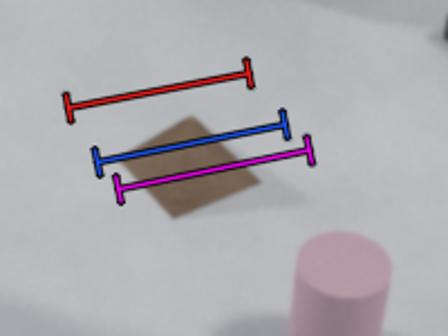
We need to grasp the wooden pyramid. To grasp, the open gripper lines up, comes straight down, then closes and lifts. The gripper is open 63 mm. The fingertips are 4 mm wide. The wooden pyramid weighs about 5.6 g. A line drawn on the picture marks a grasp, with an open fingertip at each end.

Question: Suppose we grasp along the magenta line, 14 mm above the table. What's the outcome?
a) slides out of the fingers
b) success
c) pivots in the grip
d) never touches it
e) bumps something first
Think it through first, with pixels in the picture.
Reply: Open fingertips: [118, 189] and [309, 150]
Way in: clear.
Between the pads: nothing. They close 6 mm to the side of it.
Answer: d
